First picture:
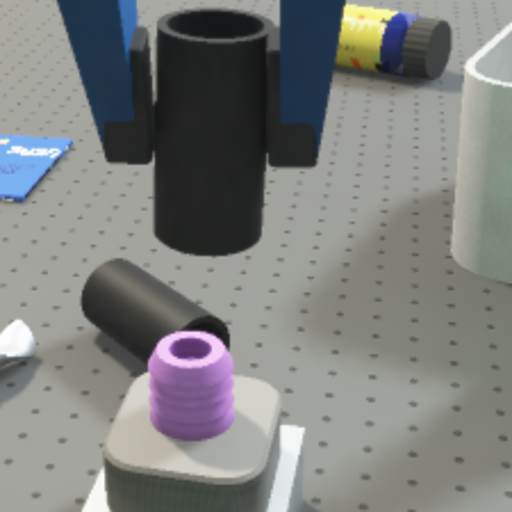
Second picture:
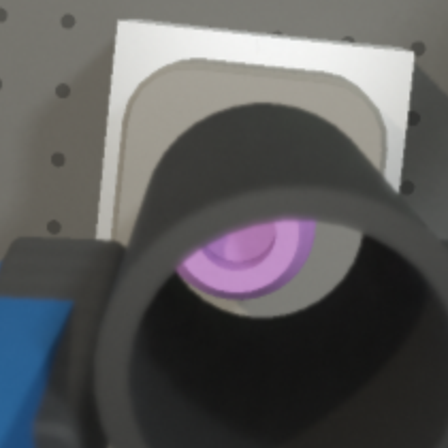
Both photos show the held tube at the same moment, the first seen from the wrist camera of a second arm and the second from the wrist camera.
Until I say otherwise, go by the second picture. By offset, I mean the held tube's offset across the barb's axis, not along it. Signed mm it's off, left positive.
-3 mm
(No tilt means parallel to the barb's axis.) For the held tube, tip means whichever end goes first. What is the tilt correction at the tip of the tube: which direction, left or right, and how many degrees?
Right, 3.0°
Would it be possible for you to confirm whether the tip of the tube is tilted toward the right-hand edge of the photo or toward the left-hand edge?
It is tilted toward the left-hand edge.
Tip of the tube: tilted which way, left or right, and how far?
3.0° to the left
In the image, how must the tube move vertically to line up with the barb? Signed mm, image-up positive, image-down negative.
-6 mm
